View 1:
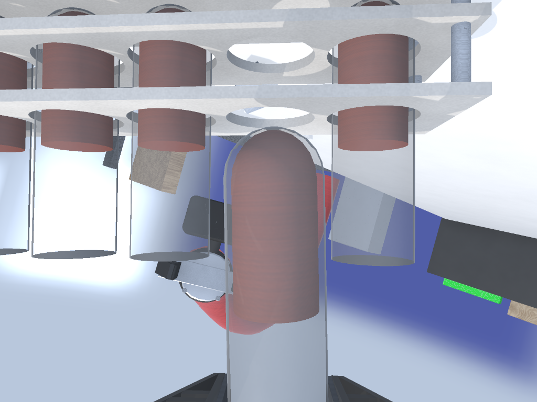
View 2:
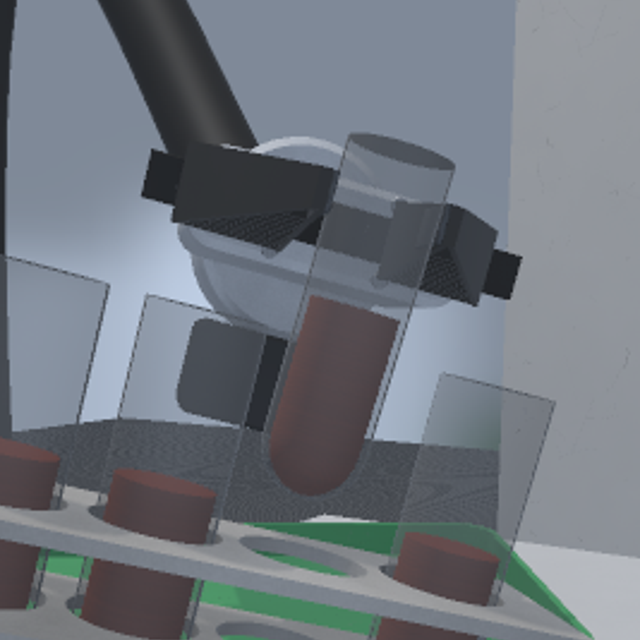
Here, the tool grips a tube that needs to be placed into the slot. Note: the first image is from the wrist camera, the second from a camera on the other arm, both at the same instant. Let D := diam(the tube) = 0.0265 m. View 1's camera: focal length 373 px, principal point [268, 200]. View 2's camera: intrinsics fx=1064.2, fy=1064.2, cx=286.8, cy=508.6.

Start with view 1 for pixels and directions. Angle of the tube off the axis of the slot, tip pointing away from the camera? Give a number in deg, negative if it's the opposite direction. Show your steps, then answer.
If it were straight, the tube would be seen about 78° from end-on
It's seen about 79° from end-on
Its tail end leans 79 - 78 = 1° farther from the camera, so its tip points closer to the camera
Answer: -1
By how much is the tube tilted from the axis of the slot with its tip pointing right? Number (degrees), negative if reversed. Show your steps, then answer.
Tip at [273, 128]
50 mm back along its center line: [276, 317]
If it were straight, that would be at [271, 319]
The difference has a component of 5.1 px right
At about 3.81 px/mm, that's 5.1 / 3.81 = 1.3 mm
Its tail end leans asin(1.3 / 50) = 1° that way, so its tip points left
Answer: -1
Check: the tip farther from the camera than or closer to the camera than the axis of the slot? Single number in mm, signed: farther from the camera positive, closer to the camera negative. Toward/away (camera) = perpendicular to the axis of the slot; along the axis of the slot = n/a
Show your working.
View 1: tip at [273, 128], slot at [270, 118]
View 2: tip at [299, 496], slot at [303, 555]
Let g be the gap along the axis, d the offset away from view 1's camera, and s the offset to the right in view 1
s ≈ 0.9 mm
In view 1 it looks 2.4 mm out along the axis: 0.97 g + 0.24 d = 2.4
In view 2 it looks 14.1 mm out along the axis: 0.98 g - 0.18 d + 0.04 s = 14.1
Solving: g = 9.3 mm, d = -27.6 mm
Answer: -27.6
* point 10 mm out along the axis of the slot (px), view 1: [270, 148]
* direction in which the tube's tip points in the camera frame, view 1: [-0.02, -1.00, -0.01]
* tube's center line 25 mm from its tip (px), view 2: [328, 399]
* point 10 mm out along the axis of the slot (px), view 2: [314, 513]
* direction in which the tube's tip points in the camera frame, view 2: [-0.28, 0.95, 0.16]
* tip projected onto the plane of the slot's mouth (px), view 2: [290, 531]
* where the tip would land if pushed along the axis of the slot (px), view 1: [273, 93]
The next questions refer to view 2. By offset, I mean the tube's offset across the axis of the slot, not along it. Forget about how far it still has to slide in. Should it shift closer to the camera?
Yes
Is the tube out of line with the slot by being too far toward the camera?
No
